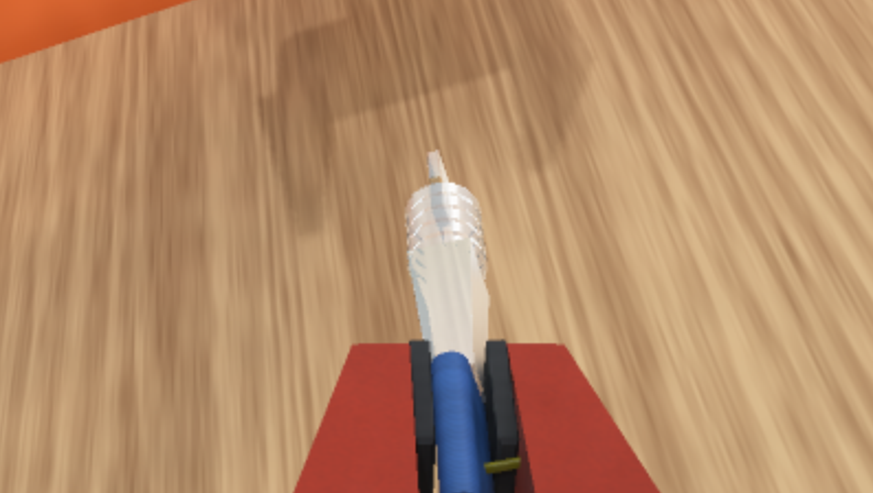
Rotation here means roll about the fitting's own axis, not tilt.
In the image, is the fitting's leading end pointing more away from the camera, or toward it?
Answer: Away
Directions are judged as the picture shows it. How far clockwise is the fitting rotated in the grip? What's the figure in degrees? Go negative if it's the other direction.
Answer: -17
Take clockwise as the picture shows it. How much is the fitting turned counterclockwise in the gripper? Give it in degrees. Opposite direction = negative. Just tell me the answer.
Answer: 17
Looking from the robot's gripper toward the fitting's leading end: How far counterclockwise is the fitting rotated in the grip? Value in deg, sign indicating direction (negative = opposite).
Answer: 17
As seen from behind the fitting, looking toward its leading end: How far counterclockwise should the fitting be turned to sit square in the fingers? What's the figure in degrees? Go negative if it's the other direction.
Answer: -17
